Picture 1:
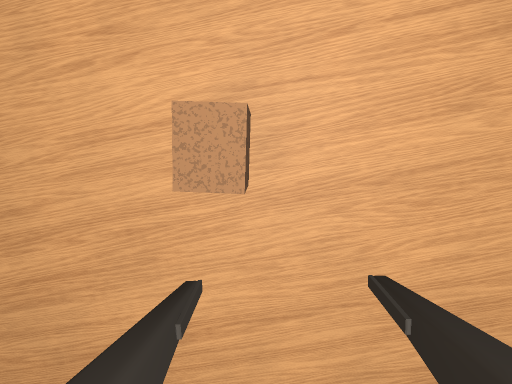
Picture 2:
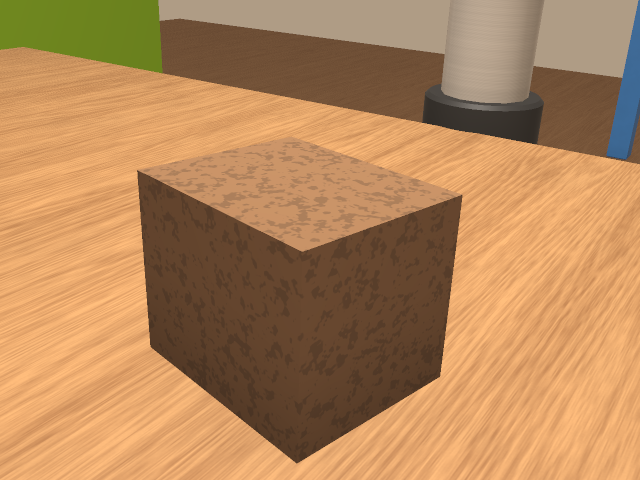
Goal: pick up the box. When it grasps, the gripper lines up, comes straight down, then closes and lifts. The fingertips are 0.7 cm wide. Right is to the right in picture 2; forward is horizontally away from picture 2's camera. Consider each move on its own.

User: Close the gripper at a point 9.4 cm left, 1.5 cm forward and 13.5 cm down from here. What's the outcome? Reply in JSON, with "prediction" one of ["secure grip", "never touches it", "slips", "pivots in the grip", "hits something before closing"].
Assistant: {"prediction": "secure grip"}

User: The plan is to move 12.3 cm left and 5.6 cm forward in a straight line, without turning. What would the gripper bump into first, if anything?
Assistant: Nothing

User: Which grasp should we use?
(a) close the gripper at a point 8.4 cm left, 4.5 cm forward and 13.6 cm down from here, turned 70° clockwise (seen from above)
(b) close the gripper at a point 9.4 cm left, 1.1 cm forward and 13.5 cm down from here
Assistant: (b)

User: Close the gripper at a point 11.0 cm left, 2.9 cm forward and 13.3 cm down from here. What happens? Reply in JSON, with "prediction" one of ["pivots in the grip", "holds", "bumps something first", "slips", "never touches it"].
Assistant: {"prediction": "holds"}

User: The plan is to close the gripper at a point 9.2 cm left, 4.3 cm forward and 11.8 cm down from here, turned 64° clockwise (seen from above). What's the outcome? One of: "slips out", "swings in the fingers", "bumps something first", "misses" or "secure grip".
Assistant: slips out

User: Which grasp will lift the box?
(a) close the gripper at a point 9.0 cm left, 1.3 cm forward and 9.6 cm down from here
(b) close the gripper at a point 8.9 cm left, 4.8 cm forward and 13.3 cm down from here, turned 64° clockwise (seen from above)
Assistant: (a)
